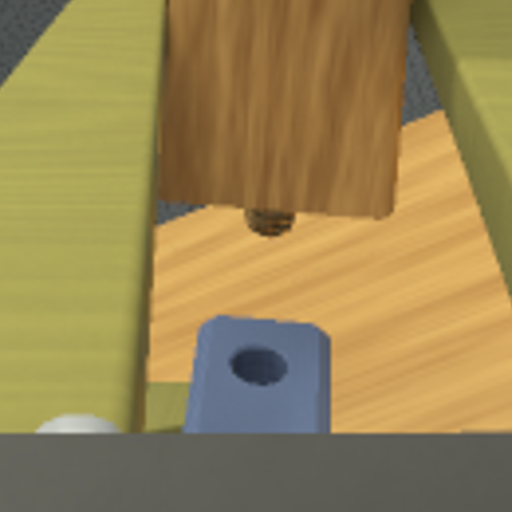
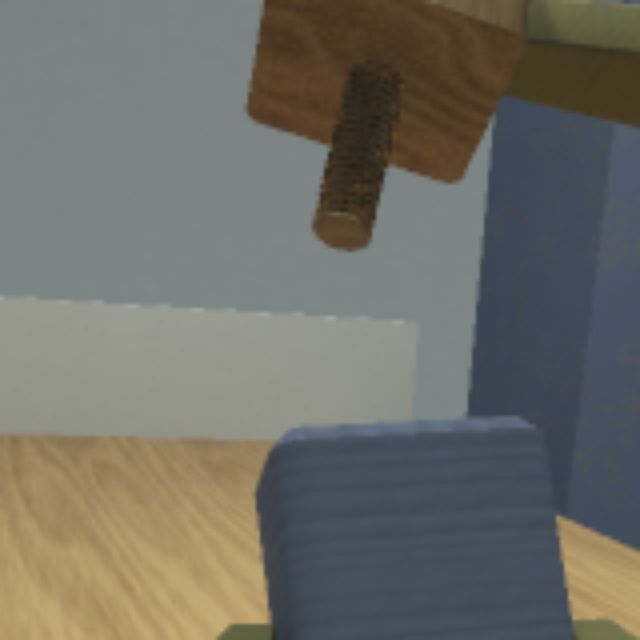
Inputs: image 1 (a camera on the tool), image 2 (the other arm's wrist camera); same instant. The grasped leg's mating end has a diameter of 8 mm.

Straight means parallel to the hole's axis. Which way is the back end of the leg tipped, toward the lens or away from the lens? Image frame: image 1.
Toward the lens
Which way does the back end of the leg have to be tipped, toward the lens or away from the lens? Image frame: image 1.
Away from the lens
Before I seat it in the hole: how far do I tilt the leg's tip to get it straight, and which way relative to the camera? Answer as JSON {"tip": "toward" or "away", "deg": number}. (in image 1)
{"tip": "toward", "deg": 19}
